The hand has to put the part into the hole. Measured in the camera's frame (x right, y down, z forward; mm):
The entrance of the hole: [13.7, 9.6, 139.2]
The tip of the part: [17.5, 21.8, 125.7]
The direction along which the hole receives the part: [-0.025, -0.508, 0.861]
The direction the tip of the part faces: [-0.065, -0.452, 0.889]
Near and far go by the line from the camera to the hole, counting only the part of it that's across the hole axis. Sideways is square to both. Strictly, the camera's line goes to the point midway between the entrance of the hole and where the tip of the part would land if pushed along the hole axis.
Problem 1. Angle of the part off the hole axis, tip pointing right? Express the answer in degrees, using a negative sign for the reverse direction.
-3
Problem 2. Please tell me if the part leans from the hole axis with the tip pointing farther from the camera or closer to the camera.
farther
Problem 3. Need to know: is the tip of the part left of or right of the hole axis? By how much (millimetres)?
right, 2.5 mm
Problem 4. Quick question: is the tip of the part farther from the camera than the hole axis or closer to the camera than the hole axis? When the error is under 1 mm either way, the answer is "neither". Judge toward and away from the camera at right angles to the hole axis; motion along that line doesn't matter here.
farther
